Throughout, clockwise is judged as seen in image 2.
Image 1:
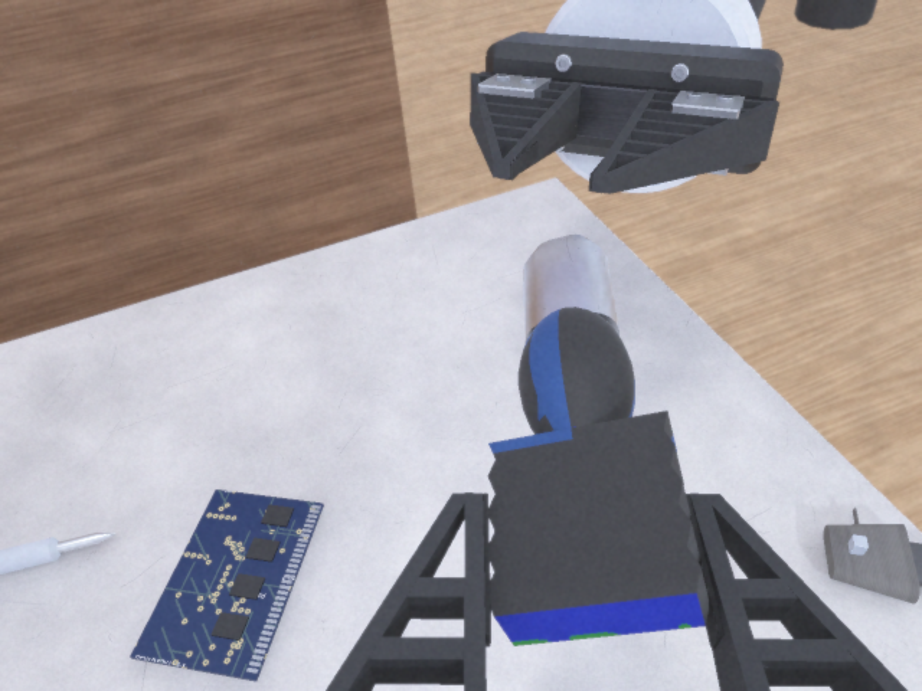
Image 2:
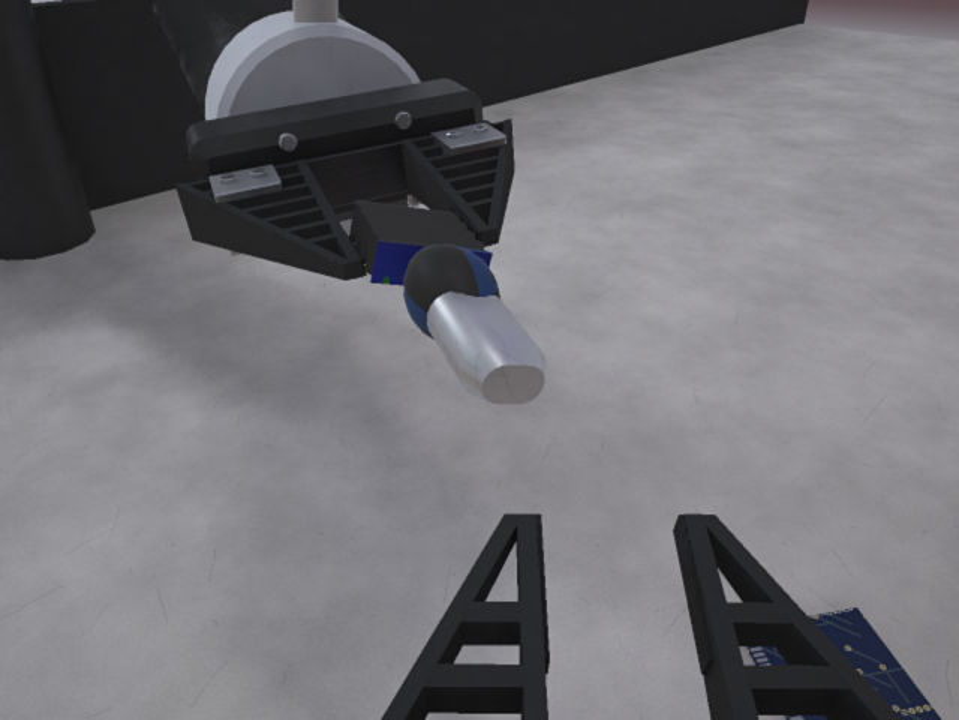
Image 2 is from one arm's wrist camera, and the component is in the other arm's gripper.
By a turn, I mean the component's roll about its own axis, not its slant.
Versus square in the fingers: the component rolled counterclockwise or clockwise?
clockwise
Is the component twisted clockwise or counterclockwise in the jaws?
clockwise
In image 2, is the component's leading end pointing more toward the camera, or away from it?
toward
